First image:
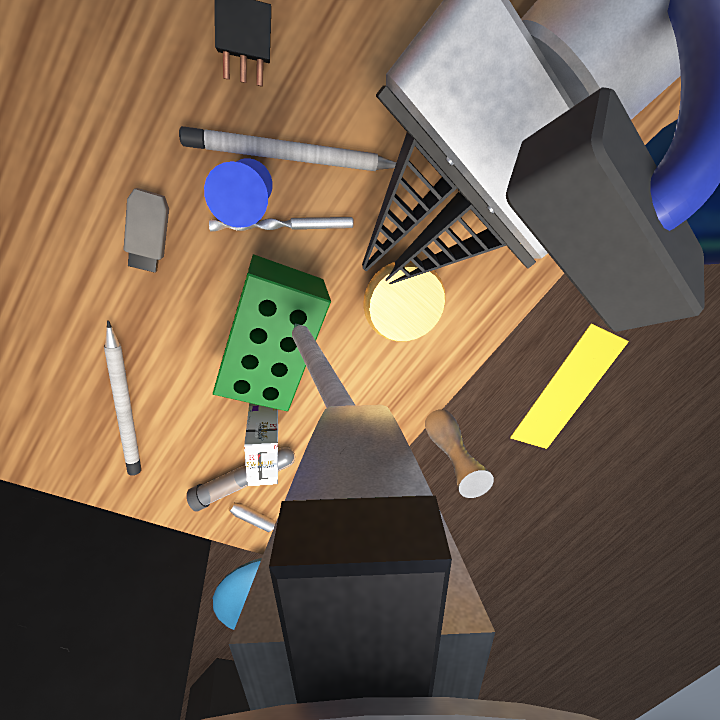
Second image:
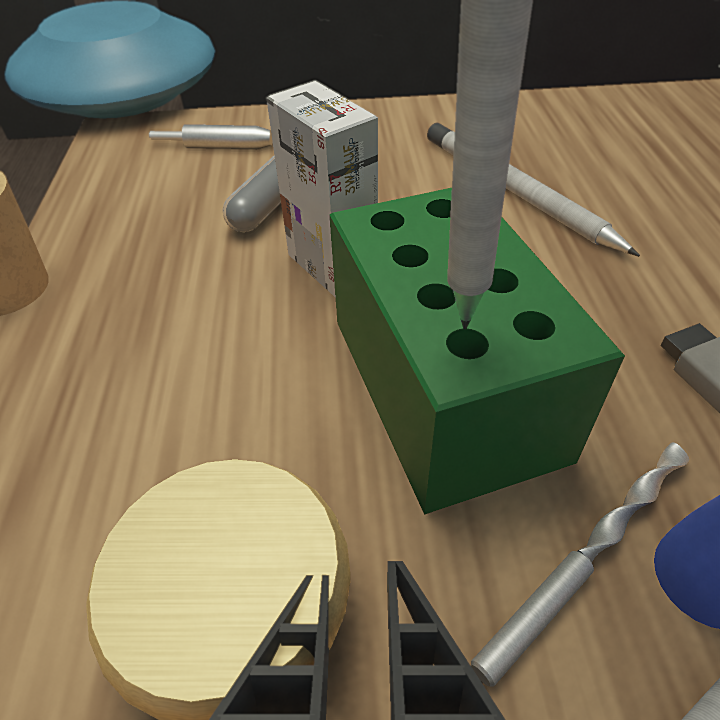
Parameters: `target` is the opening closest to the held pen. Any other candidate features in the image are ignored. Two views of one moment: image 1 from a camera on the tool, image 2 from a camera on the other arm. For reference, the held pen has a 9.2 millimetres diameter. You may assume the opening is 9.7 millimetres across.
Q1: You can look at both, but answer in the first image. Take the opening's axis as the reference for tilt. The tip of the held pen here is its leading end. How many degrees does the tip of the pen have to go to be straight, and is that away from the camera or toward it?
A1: 3°, toward the camera
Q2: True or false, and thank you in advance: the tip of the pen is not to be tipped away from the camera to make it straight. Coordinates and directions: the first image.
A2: True
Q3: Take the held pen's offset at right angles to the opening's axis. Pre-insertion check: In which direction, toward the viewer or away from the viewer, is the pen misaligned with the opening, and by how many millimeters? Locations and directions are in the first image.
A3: Away from the viewer, 2.6 mm
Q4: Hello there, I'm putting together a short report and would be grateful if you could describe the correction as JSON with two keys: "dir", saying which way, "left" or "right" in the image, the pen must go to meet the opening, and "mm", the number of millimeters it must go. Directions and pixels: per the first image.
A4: {"dir": "right", "mm": 1.9}
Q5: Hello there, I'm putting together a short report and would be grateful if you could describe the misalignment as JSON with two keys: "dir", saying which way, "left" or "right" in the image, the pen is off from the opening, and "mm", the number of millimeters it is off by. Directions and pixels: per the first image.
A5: {"dir": "left", "mm": 1.9}
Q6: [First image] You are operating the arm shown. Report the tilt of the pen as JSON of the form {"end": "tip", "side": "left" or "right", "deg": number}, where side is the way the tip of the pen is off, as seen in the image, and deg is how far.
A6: {"end": "tip", "side": "left", "deg": 8}
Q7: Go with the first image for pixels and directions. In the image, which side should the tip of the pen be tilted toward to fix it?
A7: Right
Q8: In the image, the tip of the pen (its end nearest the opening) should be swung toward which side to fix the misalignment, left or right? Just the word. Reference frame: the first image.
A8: right
